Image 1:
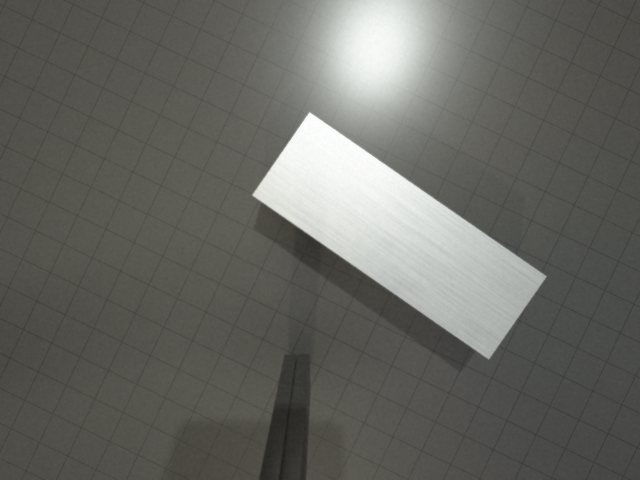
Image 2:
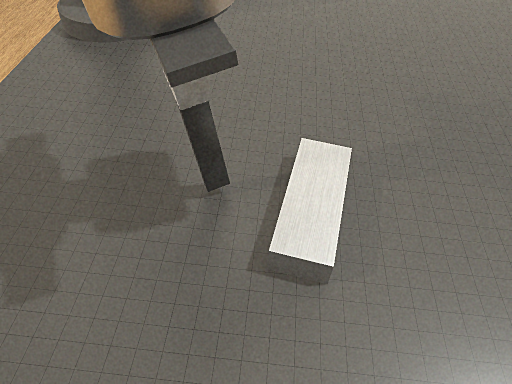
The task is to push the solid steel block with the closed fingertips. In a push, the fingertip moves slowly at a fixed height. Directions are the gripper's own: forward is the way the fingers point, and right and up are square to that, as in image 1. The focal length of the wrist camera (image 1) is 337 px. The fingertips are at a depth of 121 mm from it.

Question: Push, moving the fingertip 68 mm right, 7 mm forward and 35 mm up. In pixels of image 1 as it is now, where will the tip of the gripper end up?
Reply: (486, 267)

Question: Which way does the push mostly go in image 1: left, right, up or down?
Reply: right

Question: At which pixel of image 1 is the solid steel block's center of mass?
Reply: (393, 236)

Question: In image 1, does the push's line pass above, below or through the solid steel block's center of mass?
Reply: Below it

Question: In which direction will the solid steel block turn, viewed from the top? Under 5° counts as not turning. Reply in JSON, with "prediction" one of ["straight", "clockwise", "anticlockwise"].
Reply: {"prediction": "anticlockwise"}

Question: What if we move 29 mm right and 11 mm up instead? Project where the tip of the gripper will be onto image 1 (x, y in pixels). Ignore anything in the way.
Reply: (379, 342)

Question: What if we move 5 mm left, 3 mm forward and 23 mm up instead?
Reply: (281, 308)

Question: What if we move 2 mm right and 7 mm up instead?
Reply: (301, 354)

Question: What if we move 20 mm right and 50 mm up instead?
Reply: (352, 232)
